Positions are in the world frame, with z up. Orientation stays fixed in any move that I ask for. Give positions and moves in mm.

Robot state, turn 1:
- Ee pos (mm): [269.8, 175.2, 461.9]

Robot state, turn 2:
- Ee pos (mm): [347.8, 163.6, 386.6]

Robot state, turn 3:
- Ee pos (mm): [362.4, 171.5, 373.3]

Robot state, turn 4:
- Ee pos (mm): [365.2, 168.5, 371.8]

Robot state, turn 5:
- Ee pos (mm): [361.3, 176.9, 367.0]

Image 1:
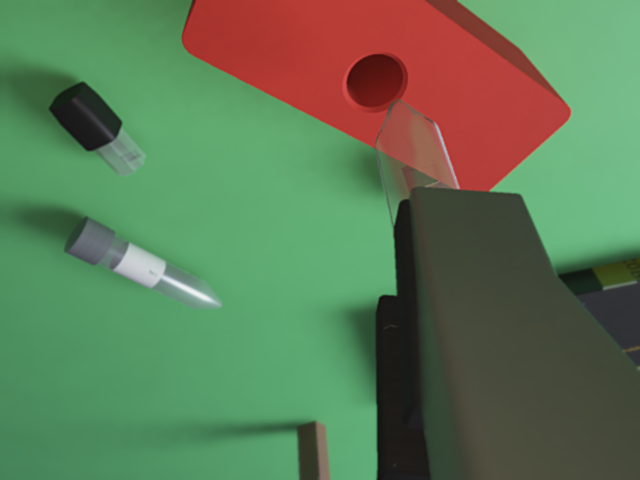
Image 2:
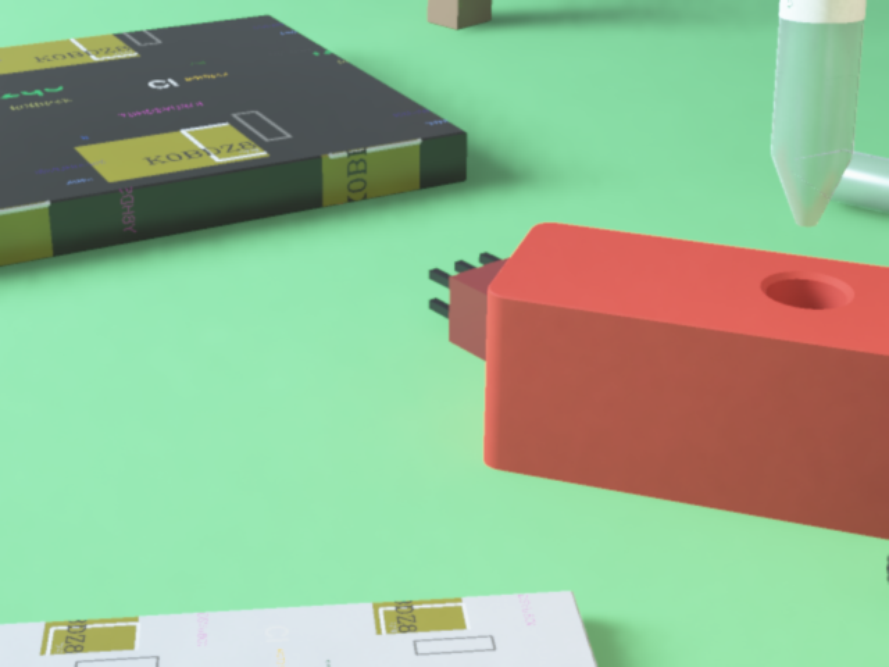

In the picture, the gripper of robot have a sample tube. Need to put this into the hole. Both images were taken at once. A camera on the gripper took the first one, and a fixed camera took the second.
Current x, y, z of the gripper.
[361.3, 176.9, 367.0]
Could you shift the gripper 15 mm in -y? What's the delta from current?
[0.0, -15.0, 0.0]
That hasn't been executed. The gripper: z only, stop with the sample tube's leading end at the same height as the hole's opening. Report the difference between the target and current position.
[0.0, 0.0, -15.1]
